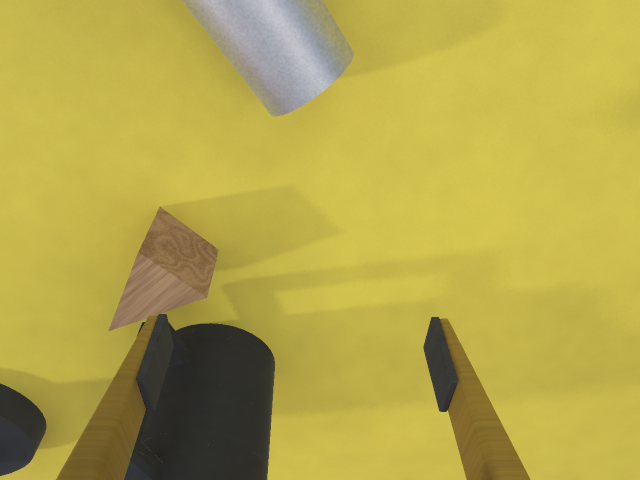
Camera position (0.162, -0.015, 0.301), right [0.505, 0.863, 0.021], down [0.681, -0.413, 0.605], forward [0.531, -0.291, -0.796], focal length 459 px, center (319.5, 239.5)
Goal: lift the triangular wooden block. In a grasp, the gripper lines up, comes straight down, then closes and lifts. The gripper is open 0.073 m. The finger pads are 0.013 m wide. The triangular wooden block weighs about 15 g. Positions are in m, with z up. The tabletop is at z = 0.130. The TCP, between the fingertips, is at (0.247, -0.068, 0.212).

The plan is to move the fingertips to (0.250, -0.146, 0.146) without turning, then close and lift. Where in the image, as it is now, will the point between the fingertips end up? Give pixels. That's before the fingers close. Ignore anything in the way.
(158, 284)

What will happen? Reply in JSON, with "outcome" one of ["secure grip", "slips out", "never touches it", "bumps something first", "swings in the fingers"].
{"outcome": "secure grip"}
